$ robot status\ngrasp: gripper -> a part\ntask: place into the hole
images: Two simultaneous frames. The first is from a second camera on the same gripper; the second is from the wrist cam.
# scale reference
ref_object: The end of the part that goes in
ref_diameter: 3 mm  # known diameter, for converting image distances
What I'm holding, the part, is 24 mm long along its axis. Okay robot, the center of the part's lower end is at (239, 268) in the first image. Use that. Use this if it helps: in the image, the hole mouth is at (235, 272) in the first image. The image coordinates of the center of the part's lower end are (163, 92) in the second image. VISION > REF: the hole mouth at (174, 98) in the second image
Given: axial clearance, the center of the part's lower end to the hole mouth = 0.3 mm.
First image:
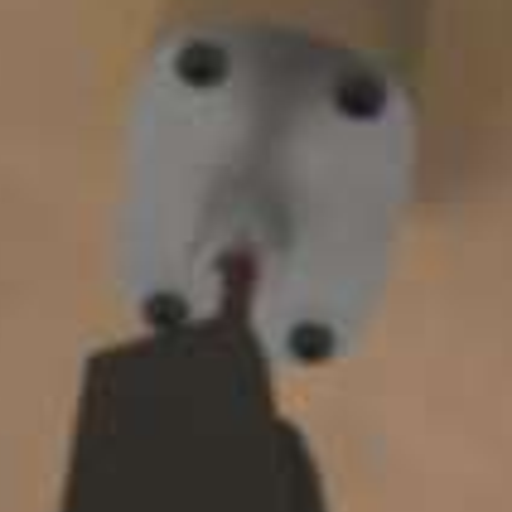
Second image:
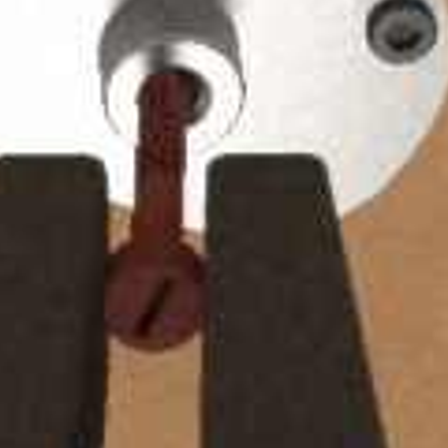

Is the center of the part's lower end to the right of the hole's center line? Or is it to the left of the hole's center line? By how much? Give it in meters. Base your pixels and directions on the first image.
0.0003 m right
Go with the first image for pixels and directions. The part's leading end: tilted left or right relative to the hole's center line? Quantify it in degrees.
2.9° left
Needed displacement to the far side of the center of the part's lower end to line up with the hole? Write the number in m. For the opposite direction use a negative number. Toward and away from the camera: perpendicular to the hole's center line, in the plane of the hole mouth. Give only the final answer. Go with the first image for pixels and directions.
0.0009
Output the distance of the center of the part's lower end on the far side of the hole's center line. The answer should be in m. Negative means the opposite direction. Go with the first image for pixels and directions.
-0.0009
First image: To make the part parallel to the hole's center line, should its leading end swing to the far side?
No
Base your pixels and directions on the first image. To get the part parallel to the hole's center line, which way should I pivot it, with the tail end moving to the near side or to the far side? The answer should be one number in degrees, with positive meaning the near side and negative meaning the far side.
-7.7
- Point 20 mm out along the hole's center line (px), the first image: (198, 462)
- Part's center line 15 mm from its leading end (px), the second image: (157, 222)
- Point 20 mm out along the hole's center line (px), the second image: (202, 310)
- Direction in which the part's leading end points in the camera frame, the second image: [0.00, -0.31, 0.95]
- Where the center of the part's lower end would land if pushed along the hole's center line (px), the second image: (163, 89)
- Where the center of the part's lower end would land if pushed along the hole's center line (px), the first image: (239, 265)
